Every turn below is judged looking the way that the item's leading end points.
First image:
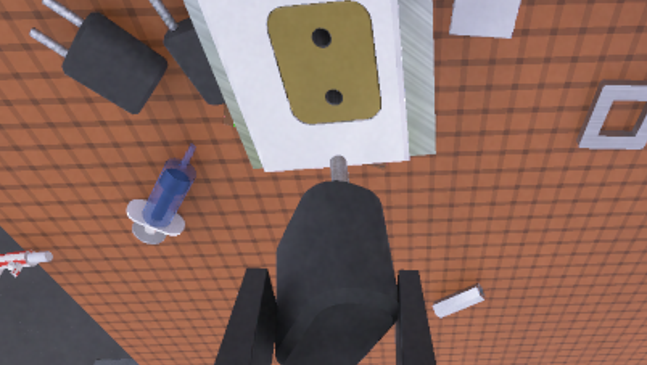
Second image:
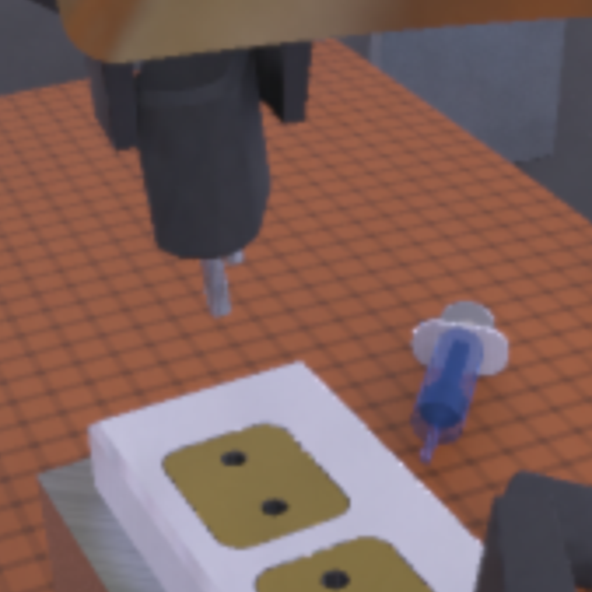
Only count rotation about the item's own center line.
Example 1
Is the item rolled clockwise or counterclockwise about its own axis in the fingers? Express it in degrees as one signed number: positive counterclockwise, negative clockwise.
-26

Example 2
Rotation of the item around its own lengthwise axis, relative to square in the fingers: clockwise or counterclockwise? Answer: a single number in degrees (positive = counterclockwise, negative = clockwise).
-26
